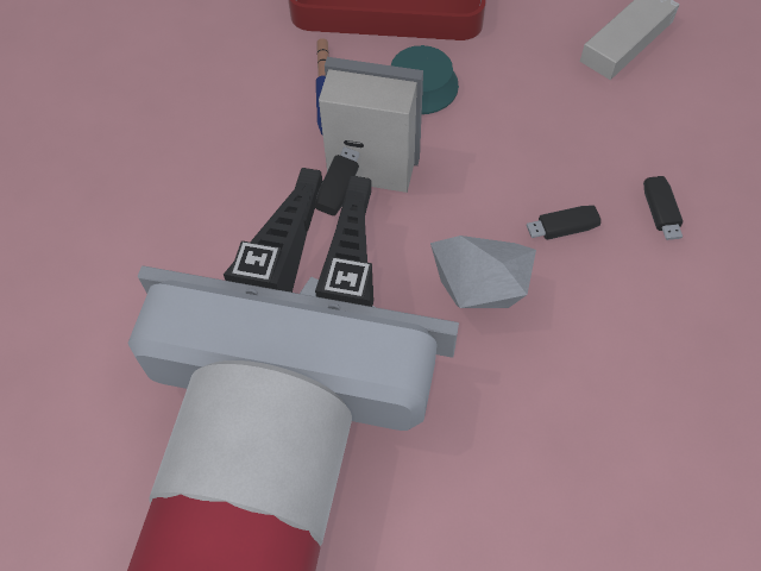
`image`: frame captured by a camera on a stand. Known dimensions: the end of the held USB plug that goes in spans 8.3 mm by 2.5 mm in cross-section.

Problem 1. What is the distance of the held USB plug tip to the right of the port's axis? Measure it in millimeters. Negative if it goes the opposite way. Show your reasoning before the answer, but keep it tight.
Tip at x=351, y=150, port at x=353, y=144
Gap along the axis ≈ 4.0 mm
Pushed straight in, it lands at x=353, y=144
Its miss has a component of 0.2 px to the left
Scale that way ≈ 2.14 px/mm
Offset = 0.2 / 2.14 = 0.1 mm
=> -0.1
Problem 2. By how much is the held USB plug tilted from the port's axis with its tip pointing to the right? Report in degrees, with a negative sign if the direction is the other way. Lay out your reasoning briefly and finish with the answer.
Tip at x=351, y=150
30 mm back along its center line: x=329, y=201
If it were straight, that would be at x=336, y=202
The difference has a component of 7.6 px to the left
At about 2.23 px/mm, that's 7.6 / 2.23 = 3.4 mm
Its tail end leans asin(3.4 / 30) = 7° that way, so its tip points to the right
=> 7
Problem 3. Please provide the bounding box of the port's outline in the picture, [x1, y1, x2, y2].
[344, 140, 363, 147]
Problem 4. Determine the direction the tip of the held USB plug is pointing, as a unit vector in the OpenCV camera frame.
[0.32, -0.84, 0.44]
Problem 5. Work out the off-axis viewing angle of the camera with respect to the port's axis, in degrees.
52
